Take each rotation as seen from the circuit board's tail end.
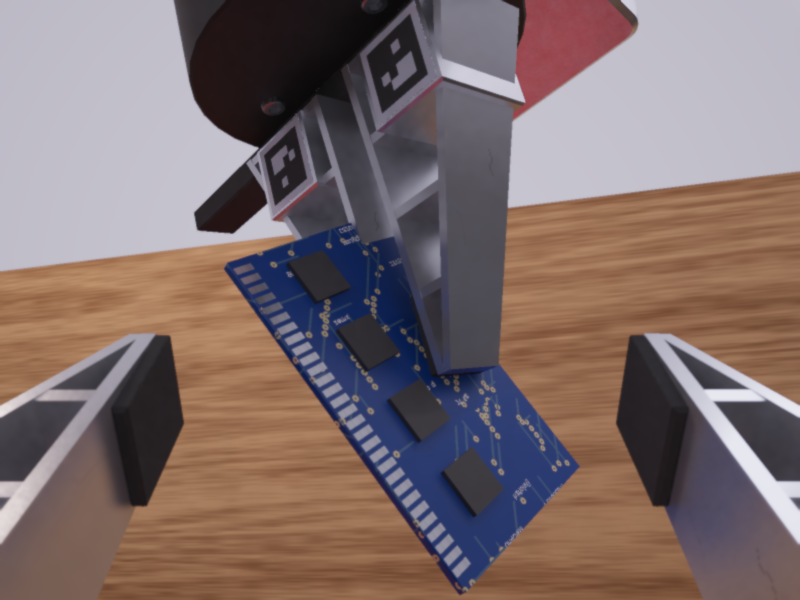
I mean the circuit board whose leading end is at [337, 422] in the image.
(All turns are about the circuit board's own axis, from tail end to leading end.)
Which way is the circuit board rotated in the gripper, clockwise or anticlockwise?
clockwise
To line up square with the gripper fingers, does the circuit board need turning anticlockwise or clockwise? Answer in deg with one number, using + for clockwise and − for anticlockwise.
-13
